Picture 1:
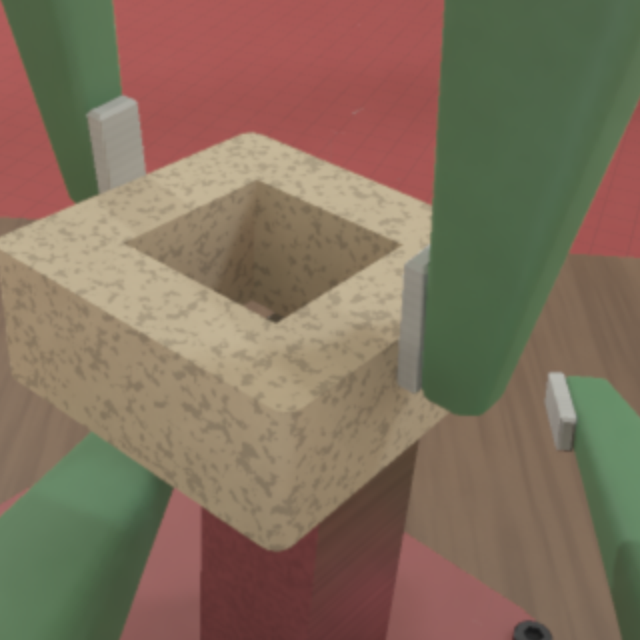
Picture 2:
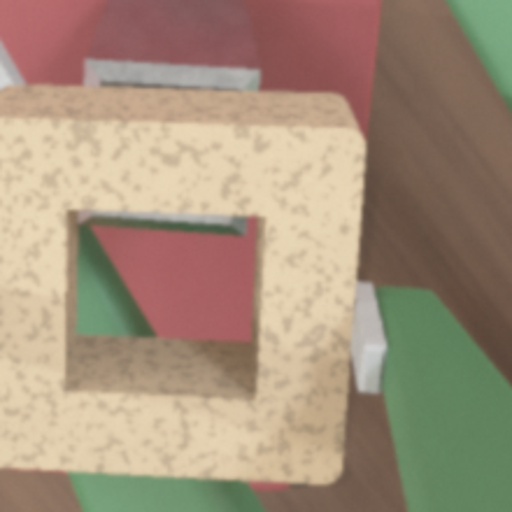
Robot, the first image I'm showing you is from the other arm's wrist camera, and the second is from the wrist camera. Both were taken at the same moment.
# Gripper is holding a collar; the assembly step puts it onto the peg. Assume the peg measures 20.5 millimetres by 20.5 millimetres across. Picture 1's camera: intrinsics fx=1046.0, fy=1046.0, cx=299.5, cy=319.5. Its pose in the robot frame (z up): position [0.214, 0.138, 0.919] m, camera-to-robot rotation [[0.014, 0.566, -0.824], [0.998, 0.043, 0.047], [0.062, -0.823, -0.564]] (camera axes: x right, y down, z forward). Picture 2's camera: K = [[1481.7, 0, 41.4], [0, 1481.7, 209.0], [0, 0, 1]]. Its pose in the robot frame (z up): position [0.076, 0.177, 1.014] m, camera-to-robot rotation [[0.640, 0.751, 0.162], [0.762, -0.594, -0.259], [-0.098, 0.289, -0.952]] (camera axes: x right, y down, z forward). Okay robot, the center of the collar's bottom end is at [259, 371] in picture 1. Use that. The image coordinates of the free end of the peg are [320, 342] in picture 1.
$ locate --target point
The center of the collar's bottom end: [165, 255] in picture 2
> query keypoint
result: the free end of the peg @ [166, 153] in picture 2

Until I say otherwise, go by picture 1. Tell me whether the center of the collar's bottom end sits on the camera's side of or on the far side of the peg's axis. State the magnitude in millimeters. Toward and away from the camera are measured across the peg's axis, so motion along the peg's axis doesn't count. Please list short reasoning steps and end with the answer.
Picture 1: leading end at [259, 371], peg at [320, 342]
Picture 2: leading end at [165, 255], peg at [166, 153]
Let g be the gap along the axis, d the offset away from picture 1's camera, and s the offset to the right in picture 1
s ≈ -7.1 mm
In picture 1 it looks -4.0 mm out along the axis: 0.81 g + 0.58 d + 0.02 s = -4.0
In picture 2 it looks 12.2 mm out along the axis: 0.25 g - 0.74 d - 0.62 s = 12.2
Solving: g = 2.2 mm, d = -9.8 mm
So: 9.8 mm to the camera's side

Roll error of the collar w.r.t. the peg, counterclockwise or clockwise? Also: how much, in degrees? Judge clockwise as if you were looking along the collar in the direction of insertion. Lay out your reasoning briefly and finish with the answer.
Across its leading end, its midline runs from [137, 302] to [402, 453]
Matched to the peg, that would run from [141, 300] to [399, 456]
So it's rolled about 2° counterclockwise
So: 2 deg counterclockwise

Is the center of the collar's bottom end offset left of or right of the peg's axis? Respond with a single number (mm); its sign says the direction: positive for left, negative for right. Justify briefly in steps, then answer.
Leading end at [259, 371], peg at [320, 342]
Gap along the axis ≈ 2.1 mm
Pushed straight on, it lands at [258, 386]
Its miss has a component of 58.6 px left
Scale that way ≈ 8.29 px/mm
Offset = 58.6 / 8.29 = 7.1 mm
So: +7.1

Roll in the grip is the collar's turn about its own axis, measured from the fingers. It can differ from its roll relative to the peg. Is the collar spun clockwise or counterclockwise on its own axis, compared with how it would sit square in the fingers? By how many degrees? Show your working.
Across its leading end, its midline runs from [137, 302] to [402, 453]
Square in the fingers, that would run from [140, 301] to [400, 455]
So it's rolled about 1° counterclockwise
So: 1 deg counterclockwise
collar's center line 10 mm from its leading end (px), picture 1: [262, 299]
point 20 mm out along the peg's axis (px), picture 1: [333, 199]
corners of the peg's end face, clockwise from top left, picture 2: [100, 80], [242, 89], [230, 224], [92, 215]
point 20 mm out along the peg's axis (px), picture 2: [162, 201]
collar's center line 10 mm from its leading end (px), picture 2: [164, 283]
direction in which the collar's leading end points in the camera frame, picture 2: [0.10, -0.29, 0.95]
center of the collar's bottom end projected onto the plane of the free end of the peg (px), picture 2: [166, 249]
